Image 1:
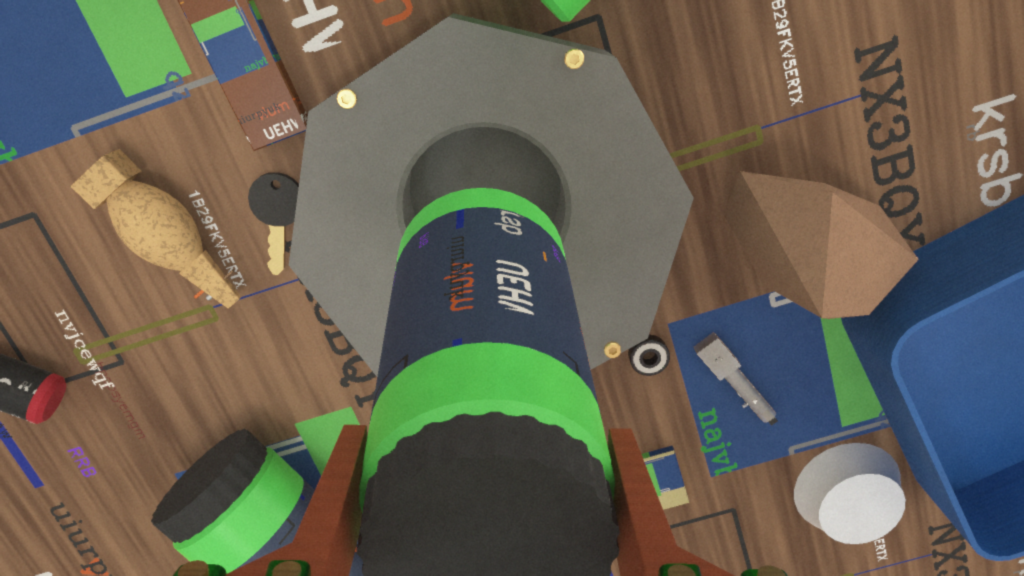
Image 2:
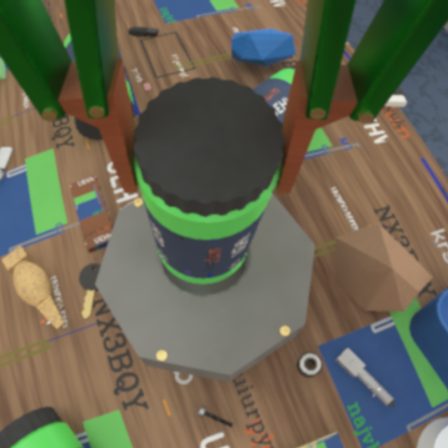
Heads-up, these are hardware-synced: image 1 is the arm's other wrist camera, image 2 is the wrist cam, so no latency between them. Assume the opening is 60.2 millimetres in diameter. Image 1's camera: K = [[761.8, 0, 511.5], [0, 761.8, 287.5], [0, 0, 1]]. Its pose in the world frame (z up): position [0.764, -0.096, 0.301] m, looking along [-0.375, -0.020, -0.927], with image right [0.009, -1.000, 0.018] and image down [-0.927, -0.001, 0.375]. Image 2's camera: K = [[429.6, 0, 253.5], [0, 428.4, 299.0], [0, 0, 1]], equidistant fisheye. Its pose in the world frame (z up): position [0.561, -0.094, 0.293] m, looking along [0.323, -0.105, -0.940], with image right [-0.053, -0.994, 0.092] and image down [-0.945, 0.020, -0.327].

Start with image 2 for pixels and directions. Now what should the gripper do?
Tilt the grasped jar's back end 9° to the far side, pivoting on its leading end. Shift the grasped jar 7.8 mm to the far side. Then slide it straight in.
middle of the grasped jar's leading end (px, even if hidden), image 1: (481, 261)
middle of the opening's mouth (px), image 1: (484, 210)
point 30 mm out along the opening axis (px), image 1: (482, 235)
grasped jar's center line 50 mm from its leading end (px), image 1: (483, 350)
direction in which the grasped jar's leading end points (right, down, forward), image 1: [-0.05, -0.52, 0.85]
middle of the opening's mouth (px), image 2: (204, 252)
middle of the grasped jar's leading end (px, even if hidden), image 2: (202, 239)
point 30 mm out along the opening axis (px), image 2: (203, 231)
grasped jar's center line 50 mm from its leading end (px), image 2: (204, 208)
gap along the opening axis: 33.4 mm
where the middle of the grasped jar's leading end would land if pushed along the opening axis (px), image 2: (203, 262)
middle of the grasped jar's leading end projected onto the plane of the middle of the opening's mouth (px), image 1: (483, 230)
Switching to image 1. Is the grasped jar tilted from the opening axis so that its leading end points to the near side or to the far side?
near side
